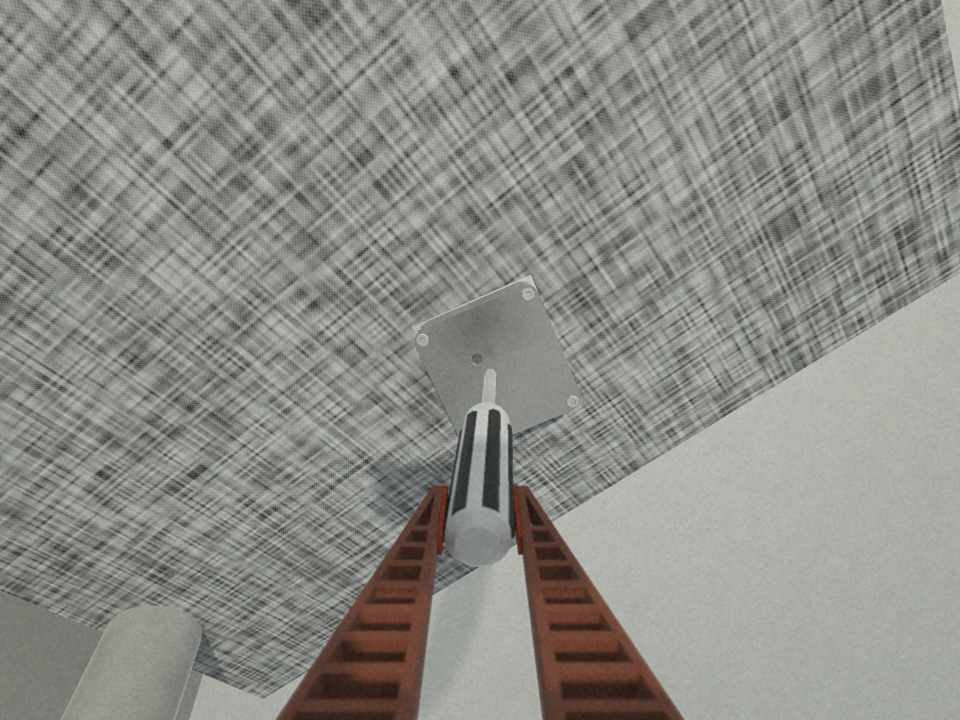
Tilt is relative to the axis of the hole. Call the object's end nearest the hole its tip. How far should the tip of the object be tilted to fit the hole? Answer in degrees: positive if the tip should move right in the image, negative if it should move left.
-3°

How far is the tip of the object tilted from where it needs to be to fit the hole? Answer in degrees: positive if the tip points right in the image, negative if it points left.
+3°

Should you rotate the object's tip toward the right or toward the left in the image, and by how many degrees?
Toward the left, 3°

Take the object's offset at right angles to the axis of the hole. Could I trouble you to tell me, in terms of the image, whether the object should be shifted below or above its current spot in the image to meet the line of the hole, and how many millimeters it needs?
Above, 1.1 mm

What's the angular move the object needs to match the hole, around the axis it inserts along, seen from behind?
24 degrees counterclockwise

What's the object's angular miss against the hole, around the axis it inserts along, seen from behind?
24 degrees clockwise

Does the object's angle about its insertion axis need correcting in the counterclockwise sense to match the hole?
Yes.

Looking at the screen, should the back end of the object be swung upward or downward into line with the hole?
upward

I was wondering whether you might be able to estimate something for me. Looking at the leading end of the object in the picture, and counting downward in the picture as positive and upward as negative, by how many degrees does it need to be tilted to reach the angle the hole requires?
+5°

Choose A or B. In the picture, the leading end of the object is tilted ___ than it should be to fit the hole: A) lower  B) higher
B

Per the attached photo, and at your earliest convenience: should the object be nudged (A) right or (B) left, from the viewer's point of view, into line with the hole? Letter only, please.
B
